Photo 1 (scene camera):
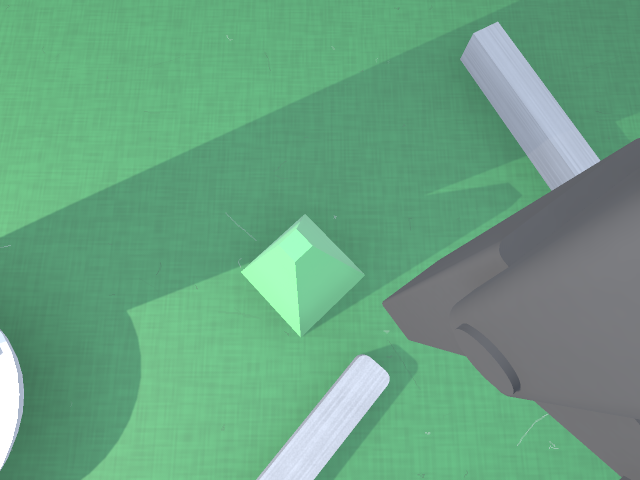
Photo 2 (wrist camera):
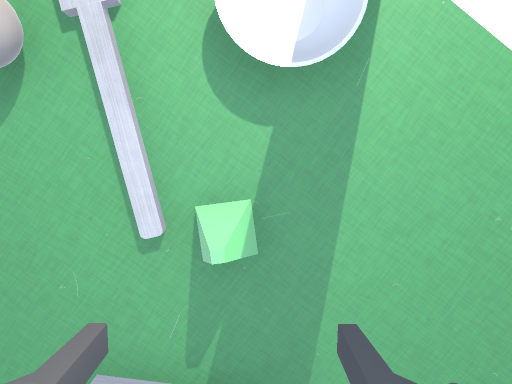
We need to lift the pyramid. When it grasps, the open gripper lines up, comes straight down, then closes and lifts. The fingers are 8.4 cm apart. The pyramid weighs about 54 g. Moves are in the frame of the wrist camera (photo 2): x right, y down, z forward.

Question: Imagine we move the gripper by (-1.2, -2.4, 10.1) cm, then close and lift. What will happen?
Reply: It's held firmly, and lifts cleanly.

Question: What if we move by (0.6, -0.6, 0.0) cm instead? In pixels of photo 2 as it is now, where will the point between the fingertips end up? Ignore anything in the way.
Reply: (240, 321)

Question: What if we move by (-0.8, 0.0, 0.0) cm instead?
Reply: (201, 338)

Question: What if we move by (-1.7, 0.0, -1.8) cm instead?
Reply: (160, 365)

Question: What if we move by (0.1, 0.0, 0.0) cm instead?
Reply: (226, 338)

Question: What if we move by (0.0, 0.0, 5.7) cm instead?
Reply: (233, 290)

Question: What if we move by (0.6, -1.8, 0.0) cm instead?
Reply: (239, 290)

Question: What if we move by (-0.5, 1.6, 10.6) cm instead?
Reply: (231, 292)
